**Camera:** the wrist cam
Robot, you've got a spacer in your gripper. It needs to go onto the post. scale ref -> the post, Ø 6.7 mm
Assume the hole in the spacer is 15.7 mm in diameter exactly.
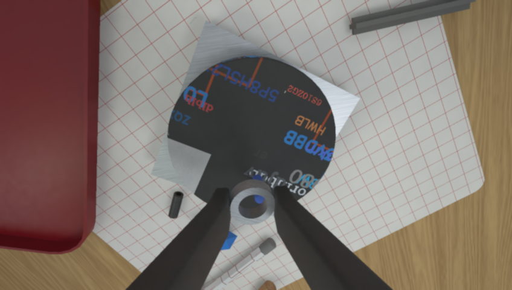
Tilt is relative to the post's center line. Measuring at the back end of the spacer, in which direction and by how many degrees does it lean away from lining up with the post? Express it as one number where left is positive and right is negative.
-5.0°

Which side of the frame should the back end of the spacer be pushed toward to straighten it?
Left

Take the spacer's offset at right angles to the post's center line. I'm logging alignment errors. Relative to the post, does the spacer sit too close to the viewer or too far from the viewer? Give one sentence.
It sits too close to the viewer.

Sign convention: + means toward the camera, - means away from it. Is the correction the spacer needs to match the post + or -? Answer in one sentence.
The correction is -.

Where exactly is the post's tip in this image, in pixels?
(260, 199)

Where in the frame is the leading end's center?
(250, 197)

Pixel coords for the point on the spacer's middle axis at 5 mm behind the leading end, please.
(252, 203)

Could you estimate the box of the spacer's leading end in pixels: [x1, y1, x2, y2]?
[229, 179, 271, 214]

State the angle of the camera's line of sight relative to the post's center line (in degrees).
35.2°

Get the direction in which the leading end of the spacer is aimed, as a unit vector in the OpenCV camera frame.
[-0.16, -0.41, 0.90]

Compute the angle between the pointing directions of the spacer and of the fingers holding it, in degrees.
12.8°

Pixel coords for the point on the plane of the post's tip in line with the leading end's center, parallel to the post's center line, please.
(250, 188)

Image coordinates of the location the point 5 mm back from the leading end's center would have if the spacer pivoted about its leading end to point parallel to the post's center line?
(251, 202)

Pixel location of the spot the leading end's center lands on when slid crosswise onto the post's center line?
(261, 208)
